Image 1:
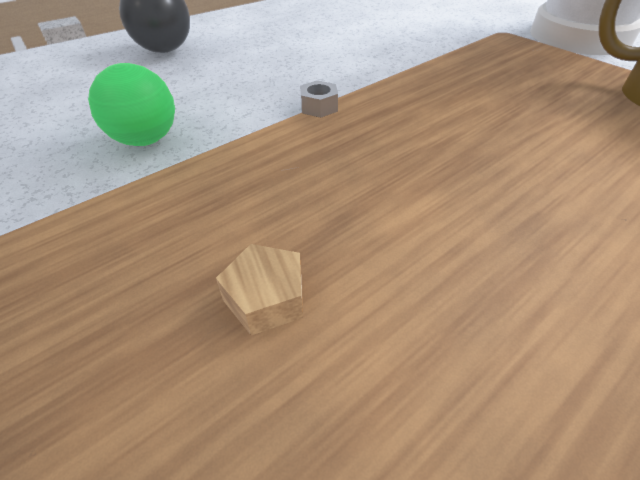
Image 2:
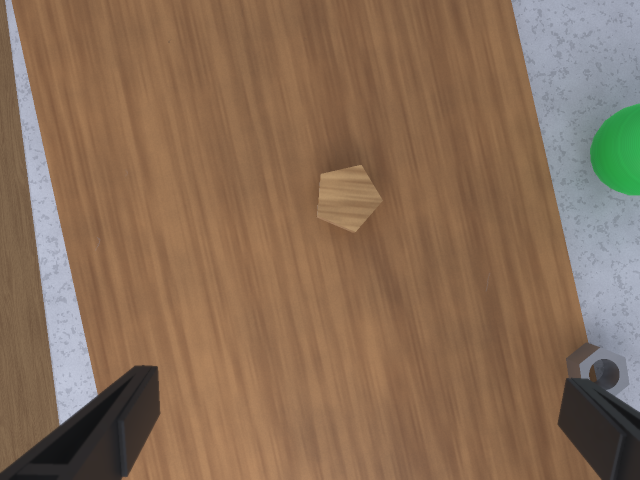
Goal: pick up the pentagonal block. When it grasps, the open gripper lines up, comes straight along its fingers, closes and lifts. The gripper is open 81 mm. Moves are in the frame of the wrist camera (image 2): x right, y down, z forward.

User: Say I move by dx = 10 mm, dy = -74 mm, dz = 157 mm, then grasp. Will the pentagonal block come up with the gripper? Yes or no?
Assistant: No

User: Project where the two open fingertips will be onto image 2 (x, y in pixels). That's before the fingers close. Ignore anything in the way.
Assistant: (278, 157) and (430, 163)

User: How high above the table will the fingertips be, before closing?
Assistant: 15 mm

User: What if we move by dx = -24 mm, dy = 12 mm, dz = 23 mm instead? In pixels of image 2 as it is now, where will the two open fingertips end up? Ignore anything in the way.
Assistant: (93, 407) and (417, 416)

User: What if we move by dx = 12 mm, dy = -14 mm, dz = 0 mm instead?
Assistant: (217, 320) and (617, 333)

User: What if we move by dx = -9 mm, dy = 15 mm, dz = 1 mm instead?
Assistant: (118, 462) and (515, 472)

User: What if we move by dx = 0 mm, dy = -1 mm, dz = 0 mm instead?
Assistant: (159, 387) and (561, 398)
